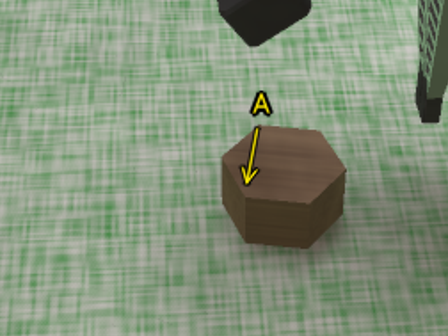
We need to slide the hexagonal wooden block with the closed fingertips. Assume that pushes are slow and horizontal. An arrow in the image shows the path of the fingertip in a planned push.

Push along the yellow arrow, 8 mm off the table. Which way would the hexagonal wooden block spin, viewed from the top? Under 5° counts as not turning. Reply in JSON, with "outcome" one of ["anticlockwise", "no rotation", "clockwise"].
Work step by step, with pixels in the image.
The push goes from (257, 128) to (246, 182).
In the image, it goes mostly down.
The center of mass is at (283, 186). Projected to the push's height, it's at (282, 196).
The push's line passes left of the center of mass.
Pushing down, left of the center of mass, turns it counterclockwise.
Answer: {"outcome": "anticlockwise"}
